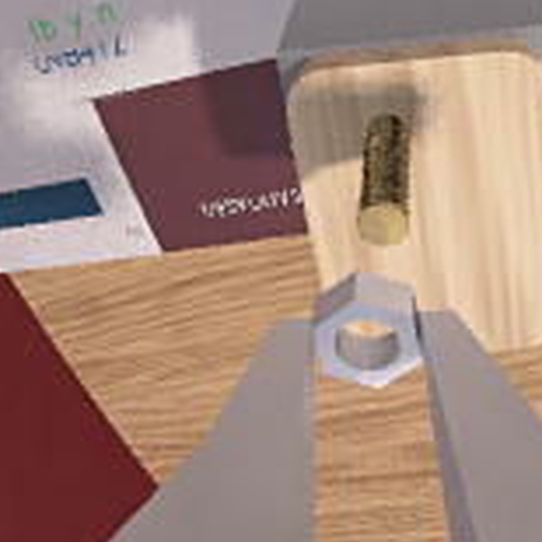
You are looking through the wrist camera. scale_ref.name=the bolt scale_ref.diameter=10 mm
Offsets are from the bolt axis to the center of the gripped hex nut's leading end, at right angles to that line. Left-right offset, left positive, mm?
1.5 mm

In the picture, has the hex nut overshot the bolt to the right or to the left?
It has overshot to the left.

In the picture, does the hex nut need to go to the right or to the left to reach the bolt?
It needs to go to the right.

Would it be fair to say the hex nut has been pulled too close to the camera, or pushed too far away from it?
pushed
